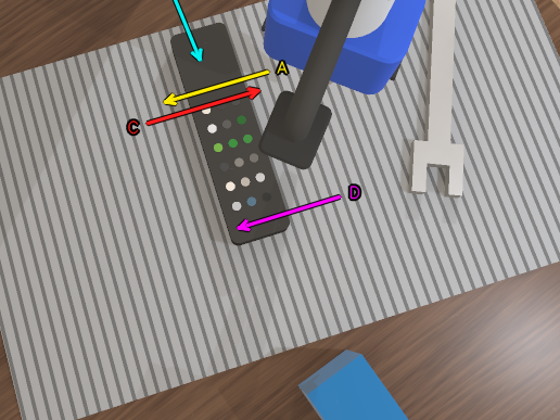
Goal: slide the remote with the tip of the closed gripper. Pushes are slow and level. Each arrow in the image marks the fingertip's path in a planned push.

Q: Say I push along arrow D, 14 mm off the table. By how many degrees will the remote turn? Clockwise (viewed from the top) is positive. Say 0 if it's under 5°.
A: 22
